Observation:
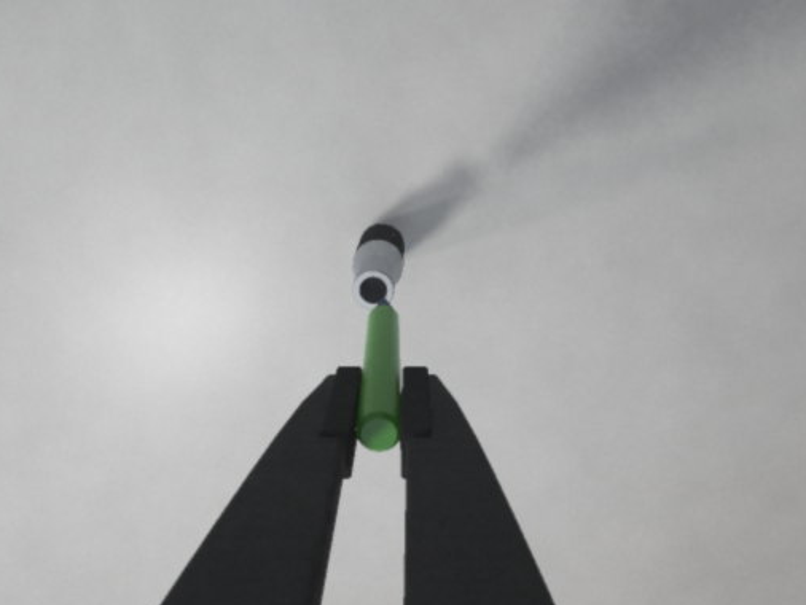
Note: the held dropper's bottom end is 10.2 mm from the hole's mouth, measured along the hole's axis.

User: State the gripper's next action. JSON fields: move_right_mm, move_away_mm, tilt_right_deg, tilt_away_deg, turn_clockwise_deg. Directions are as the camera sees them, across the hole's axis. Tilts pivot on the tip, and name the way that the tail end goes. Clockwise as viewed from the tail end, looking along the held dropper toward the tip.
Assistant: {"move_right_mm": -4.0, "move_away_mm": 0.2, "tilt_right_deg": -2, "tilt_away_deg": -1, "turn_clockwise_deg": 0}
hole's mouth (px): (373, 290)
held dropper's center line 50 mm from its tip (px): (381, 365)
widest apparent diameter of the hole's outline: 29 px
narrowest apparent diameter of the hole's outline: 27 px
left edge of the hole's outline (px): (359, 288)
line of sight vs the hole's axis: 16°
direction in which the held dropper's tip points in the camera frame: [-0.03, -0.34, 0.94]
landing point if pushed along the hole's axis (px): (385, 291)
